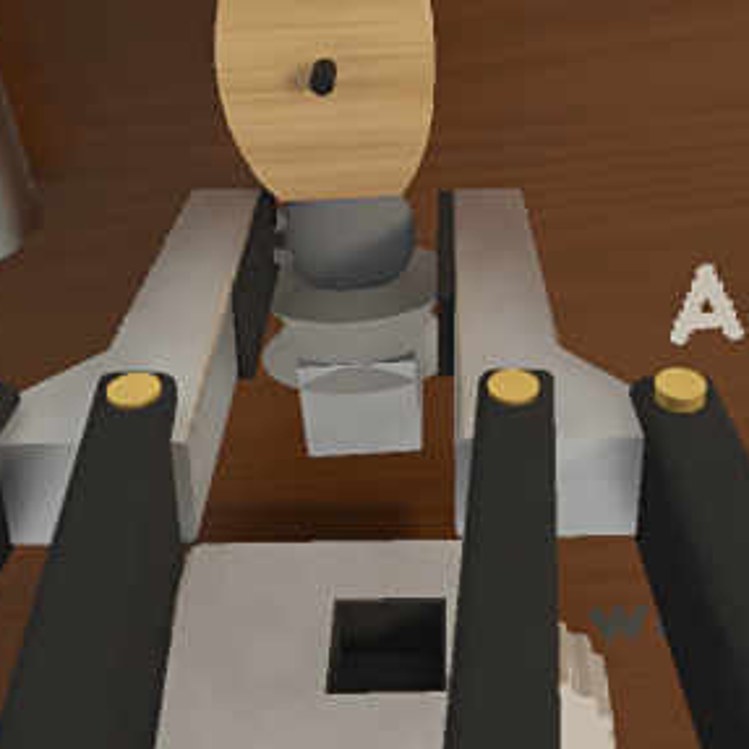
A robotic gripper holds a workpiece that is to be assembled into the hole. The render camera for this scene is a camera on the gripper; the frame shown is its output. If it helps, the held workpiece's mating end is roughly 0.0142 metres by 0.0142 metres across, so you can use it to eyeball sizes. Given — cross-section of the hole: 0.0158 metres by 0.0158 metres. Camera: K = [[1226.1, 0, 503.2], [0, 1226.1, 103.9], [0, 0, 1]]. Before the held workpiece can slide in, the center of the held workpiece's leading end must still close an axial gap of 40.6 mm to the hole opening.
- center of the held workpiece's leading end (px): [368, 418]
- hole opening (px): [388, 643]
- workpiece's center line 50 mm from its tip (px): [331, 68]
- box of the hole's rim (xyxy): [329, 600, 443, 691]
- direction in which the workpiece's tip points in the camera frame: [0.04, 0.90, 0.43]
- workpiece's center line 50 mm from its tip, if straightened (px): [359, 65]
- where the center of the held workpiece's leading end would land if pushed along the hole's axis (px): [374, 644]
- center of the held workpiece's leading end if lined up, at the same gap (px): [383, 417]
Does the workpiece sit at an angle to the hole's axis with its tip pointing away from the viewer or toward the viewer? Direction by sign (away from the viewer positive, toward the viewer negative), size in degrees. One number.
1
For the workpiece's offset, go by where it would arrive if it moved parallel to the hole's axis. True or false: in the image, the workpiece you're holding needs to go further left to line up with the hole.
False
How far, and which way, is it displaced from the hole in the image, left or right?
2.0 mm left
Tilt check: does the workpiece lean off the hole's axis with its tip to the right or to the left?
right
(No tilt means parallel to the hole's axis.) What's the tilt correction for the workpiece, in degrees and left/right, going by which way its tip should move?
4° left
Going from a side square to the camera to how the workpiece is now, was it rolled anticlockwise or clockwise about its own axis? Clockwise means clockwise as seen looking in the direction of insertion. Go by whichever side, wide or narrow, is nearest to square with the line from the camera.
clockwise
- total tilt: 4°
